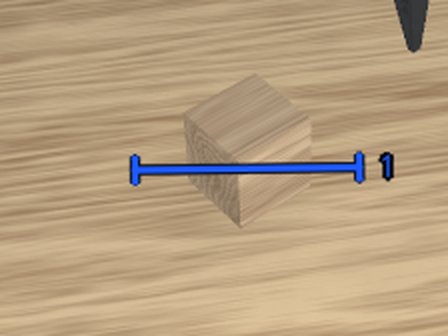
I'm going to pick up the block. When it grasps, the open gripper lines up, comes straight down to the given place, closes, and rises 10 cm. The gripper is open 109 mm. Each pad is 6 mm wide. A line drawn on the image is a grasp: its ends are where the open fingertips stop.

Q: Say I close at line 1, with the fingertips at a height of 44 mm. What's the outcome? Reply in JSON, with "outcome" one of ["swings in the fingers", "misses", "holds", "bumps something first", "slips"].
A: {"outcome": "slips"}
